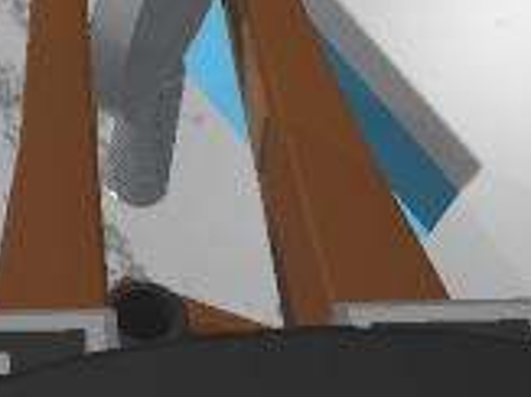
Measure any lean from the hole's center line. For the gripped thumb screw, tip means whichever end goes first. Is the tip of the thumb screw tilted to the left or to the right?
The tip is tilted to the left.
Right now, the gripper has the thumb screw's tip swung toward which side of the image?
Left
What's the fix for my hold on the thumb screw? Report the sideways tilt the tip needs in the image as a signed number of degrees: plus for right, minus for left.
4°
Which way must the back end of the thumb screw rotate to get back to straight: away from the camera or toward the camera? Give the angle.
Toward the camera, 2°
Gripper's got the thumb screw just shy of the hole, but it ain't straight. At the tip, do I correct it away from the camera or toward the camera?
Away
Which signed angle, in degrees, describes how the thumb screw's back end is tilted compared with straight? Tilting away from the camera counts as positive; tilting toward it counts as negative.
+2°
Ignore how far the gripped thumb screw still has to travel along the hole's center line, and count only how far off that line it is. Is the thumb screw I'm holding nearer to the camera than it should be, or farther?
It's nearer than it should be.
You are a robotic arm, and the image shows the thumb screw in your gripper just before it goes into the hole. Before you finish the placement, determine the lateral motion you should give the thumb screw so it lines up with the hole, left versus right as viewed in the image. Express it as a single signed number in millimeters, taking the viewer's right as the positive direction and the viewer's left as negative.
+1.8 mm
